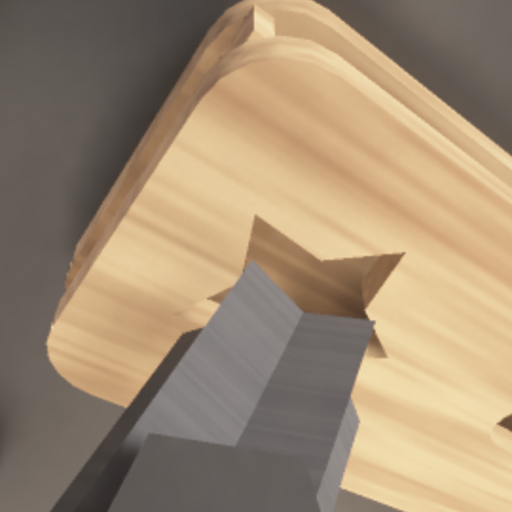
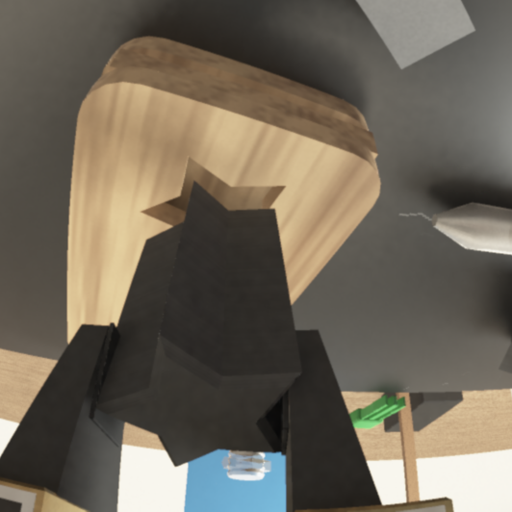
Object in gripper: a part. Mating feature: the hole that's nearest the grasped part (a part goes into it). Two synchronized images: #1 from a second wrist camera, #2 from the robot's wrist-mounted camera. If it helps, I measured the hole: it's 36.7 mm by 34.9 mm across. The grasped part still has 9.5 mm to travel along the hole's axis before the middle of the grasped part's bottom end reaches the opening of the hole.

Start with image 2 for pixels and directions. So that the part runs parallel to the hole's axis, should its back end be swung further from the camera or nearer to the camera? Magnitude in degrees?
21° further
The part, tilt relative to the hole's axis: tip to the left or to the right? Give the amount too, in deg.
1° left
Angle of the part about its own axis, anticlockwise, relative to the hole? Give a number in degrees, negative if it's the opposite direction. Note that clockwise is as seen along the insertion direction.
-1
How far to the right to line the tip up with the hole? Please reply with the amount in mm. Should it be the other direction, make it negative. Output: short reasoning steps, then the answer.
Tip at (215, 240), hole at (217, 216)
Gap along the axis ≈ 9.5 mm
Pushed straight in, it lands at (219, 209)
Its miss has a component of 1.3 px to the right
Scale that way ≈ 4.19 px/mm
Offset = 1.3 / 4.19 = 0.3 mm
Answer: -0.3
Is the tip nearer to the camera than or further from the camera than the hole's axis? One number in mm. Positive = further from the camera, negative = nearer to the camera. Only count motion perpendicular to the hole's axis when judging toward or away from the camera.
-2.6
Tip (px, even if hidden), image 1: (284, 350)
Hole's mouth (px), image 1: (297, 311)
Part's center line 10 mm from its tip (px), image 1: (263, 393)
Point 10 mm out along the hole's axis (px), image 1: (300, 358)
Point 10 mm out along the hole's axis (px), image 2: (212, 248)
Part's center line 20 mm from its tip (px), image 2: (210, 294)
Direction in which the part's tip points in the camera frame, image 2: [-0.06, -0.46, 0.88]
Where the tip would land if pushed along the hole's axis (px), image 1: (283, 305)
